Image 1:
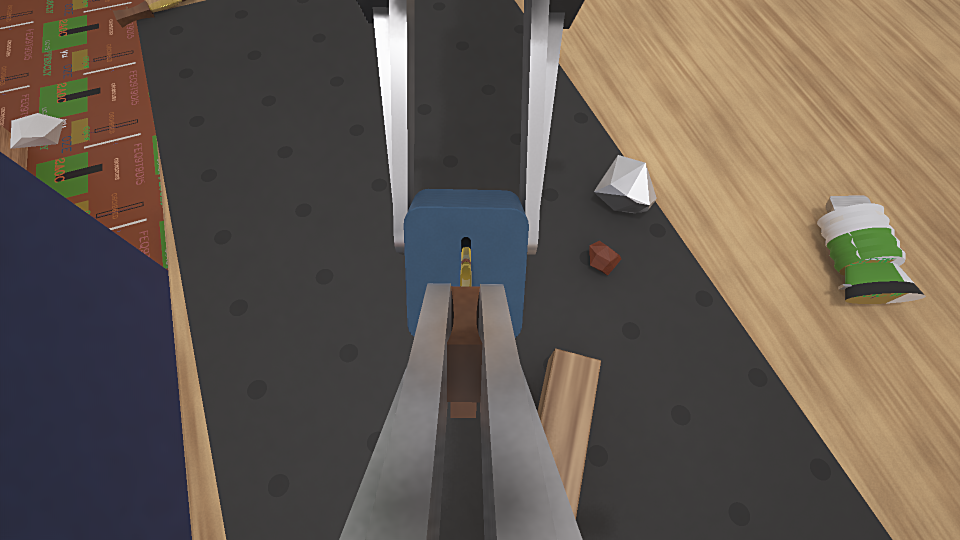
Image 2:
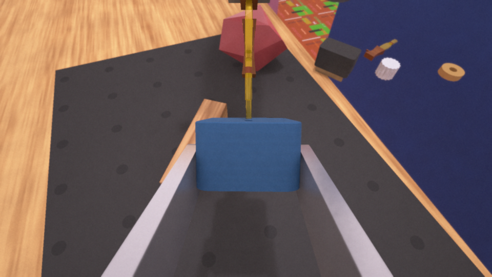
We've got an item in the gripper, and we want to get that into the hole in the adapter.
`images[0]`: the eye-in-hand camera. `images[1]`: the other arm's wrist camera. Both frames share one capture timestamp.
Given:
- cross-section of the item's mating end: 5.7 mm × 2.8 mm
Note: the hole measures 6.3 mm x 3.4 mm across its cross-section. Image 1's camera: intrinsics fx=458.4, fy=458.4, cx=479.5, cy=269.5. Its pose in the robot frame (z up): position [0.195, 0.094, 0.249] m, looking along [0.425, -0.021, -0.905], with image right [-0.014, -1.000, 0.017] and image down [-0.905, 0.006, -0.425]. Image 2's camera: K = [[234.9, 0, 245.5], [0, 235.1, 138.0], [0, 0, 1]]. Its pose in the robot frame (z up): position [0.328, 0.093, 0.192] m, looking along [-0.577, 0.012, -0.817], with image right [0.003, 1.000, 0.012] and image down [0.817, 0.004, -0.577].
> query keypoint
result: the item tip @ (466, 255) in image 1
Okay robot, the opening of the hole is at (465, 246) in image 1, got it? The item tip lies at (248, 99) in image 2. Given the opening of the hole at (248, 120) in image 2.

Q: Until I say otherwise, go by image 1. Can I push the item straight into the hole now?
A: Yes. It's lined up and straight, so push it straight in.
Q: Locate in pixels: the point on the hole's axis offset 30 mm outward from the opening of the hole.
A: (465, 283)
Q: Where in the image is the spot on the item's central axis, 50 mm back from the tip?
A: (464, 340)
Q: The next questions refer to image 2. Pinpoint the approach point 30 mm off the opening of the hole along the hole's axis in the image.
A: (249, 44)
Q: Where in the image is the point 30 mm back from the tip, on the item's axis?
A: (248, 22)
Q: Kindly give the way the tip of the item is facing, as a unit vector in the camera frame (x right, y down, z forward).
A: [-0.01, 0.99, 0.12]
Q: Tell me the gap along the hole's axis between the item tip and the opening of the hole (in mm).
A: 8.4 mm
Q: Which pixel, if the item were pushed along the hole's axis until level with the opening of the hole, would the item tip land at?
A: (248, 120)
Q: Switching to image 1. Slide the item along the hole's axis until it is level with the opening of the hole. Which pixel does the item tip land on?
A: (466, 246)
